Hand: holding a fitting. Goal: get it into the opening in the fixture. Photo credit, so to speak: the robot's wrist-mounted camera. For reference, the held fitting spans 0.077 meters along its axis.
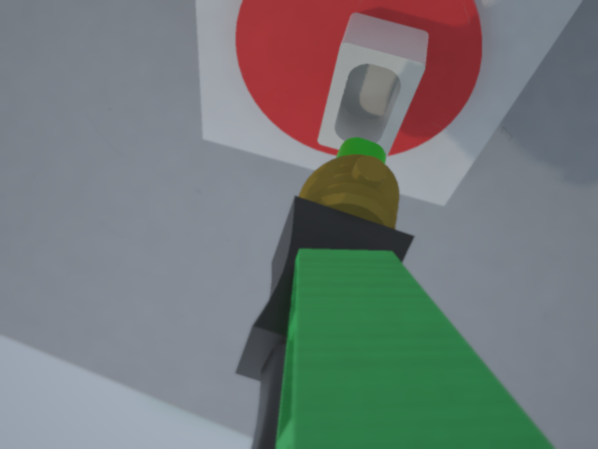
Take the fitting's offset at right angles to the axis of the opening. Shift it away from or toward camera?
Toward
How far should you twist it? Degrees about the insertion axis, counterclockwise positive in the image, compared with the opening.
+5
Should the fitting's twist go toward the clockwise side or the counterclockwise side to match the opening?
counterclockwise
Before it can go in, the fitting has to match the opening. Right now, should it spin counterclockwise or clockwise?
counterclockwise
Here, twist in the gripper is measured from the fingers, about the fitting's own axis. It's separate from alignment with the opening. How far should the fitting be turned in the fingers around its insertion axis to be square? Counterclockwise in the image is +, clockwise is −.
5°
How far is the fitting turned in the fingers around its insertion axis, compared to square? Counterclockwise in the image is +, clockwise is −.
-5°
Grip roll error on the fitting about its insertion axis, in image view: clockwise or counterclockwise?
clockwise
